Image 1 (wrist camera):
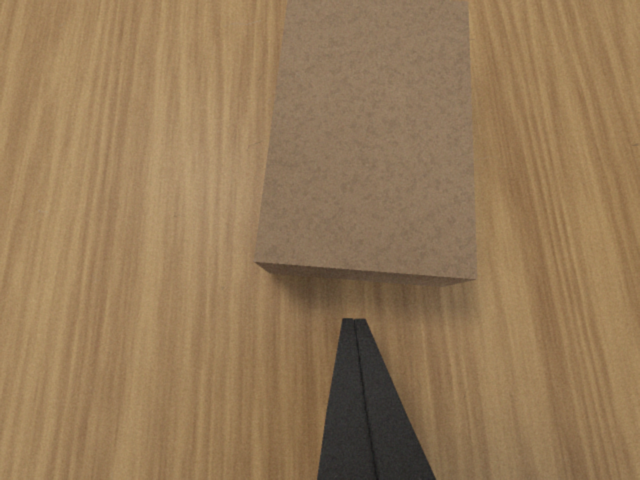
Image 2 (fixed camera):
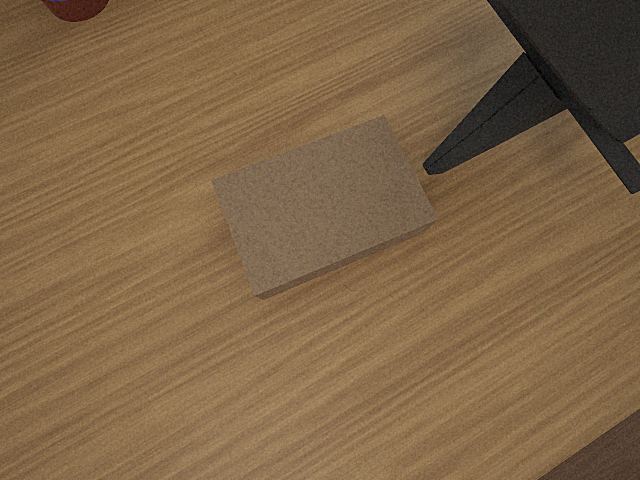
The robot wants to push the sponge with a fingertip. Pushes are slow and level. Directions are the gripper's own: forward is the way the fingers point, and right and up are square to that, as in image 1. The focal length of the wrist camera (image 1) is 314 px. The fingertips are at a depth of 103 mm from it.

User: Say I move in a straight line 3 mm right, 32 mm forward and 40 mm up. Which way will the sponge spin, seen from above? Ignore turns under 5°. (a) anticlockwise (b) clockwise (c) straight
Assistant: c

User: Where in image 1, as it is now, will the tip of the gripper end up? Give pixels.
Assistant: [360, 189]

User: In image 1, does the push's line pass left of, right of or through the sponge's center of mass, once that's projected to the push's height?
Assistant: Through it

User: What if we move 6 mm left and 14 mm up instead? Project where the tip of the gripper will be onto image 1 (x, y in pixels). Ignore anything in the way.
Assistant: [335, 300]
